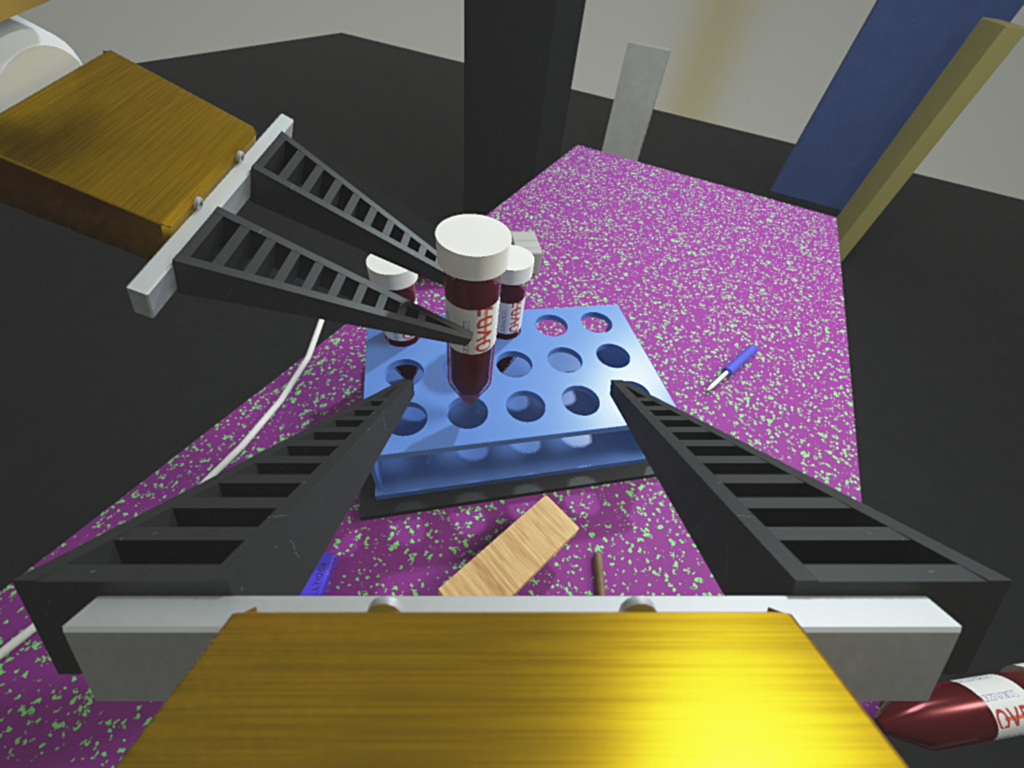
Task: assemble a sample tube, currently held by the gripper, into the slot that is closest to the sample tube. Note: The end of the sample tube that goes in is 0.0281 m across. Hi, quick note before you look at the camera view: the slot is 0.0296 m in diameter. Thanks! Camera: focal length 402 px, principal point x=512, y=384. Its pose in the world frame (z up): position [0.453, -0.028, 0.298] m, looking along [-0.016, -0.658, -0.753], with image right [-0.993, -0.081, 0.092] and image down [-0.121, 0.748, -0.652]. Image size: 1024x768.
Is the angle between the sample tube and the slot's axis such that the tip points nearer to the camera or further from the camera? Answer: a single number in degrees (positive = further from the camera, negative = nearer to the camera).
+2
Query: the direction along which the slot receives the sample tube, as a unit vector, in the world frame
[0.00, 0.00, -1.00]
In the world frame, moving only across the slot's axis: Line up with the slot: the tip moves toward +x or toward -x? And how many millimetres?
1.2 mm +x
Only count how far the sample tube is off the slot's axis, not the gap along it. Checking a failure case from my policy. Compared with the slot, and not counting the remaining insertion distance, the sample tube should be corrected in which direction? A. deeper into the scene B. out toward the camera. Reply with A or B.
A
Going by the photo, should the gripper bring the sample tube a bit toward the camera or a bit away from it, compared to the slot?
A bit away from the camera, 1.4 mm.
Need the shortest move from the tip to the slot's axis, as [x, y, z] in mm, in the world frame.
[1.2, -1.2, 0.0]
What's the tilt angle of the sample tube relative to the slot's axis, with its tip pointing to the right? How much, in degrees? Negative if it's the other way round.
0
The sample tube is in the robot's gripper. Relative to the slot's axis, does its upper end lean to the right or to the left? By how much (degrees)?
0°
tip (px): x=469, y=400
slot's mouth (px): x=467, y=411
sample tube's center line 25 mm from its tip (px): x=469, y=377
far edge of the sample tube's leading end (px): x=469, y=396
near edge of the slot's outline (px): x=467, y=429
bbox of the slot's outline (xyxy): [446, 395, 488, 429]
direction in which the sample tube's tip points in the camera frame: [-0.10, 0.62, 0.78]
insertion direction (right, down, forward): [-0.09, 0.65, 0.75]
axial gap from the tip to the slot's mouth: 14.4 mm
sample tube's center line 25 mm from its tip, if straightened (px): x=469, y=376
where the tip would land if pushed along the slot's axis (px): x=469, y=413
